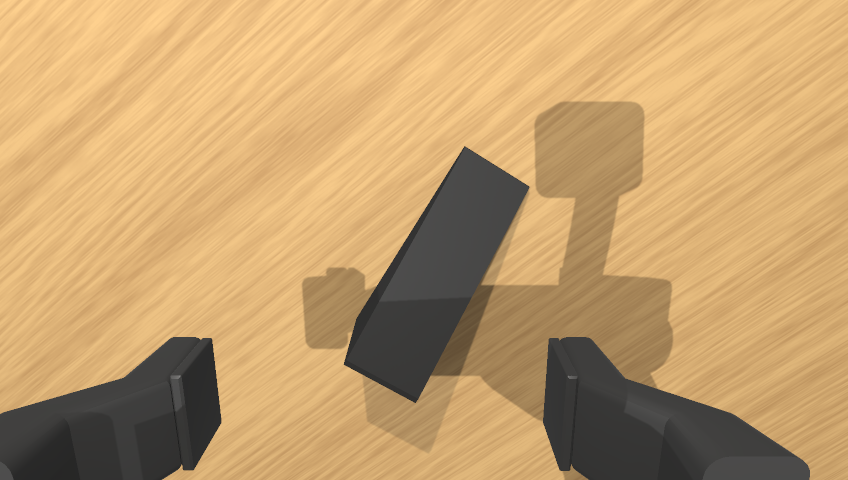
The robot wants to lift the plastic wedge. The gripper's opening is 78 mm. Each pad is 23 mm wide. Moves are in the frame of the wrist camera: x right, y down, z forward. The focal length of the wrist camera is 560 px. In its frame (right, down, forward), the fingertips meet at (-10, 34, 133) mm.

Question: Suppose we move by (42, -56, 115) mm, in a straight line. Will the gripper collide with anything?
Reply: Yes.

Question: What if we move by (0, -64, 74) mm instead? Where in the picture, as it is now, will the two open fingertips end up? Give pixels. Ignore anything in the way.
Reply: (291, 156) and (502, 156)

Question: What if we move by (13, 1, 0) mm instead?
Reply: (271, 386) and (598, 386)

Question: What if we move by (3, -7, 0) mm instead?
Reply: (232, 352) and (559, 352)

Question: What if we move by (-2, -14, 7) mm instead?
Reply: (220, 318) and (532, 319)
